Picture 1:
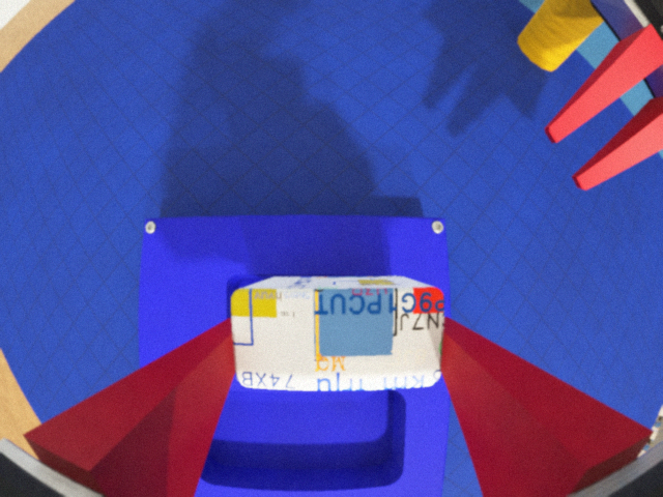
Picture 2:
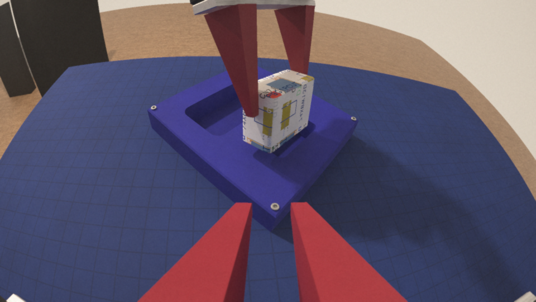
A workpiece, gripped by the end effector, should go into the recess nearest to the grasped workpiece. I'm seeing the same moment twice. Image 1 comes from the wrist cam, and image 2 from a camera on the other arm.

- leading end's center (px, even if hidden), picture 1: [337, 311]
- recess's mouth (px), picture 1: [292, 310]
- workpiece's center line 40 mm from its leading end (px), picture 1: [337, 337]
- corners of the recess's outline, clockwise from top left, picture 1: [226, 274], [360, 274], [361, 344], [226, 343]
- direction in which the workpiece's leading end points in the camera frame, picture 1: [0.01, 0.01, 1.00]
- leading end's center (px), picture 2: [277, 132]
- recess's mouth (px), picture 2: [287, 132]
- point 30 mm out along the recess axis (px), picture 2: [294, 106]
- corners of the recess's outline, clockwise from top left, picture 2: [253, 139], [292, 110], [318, 126], [282, 159]
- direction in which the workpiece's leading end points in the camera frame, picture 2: [-0.05, 0.79, 0.61]
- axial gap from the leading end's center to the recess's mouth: 12.1 mm
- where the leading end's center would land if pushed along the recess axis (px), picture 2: [275, 142]
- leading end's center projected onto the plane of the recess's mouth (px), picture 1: [335, 311]

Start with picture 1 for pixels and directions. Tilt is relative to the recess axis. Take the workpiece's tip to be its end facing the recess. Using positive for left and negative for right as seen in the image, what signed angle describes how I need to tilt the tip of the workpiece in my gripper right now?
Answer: 4.7°

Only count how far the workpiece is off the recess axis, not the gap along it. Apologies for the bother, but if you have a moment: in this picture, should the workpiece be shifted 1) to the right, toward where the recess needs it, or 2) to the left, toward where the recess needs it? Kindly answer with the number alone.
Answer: 2

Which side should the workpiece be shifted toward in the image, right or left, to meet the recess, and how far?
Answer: Left, 18.8 mm

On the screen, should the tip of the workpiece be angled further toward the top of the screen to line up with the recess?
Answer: No

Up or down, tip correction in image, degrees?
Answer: Down 9.8°

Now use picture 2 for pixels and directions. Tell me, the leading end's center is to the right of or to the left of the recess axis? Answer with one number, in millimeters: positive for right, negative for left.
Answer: -9.1

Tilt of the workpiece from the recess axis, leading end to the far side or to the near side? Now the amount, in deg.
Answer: near side, 8.8°

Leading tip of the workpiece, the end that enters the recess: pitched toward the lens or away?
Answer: Toward the lens
